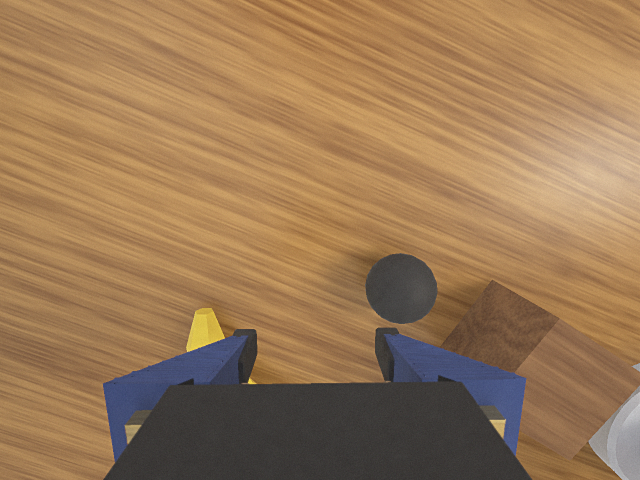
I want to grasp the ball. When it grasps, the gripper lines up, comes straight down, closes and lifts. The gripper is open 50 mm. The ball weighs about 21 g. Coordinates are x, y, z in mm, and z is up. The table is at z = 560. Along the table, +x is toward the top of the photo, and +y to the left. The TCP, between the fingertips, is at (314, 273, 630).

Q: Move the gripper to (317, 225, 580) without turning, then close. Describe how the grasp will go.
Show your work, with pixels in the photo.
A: Open fingertips: (355, 291) and (440, 290)
Their height above the table: 20 mm
Way in: clear.
The fingers overlap it by 20 mm from their tips.
Width at the pads: 40 mm
Once gripped, the pads press on it head-on.
Weight: about 21 g
Center of mass: (400, 288), 2 mm horizontally from the middle of where it's gripped
The pads can hold that.
Answer: It's held firmly, and lifts cleanly.
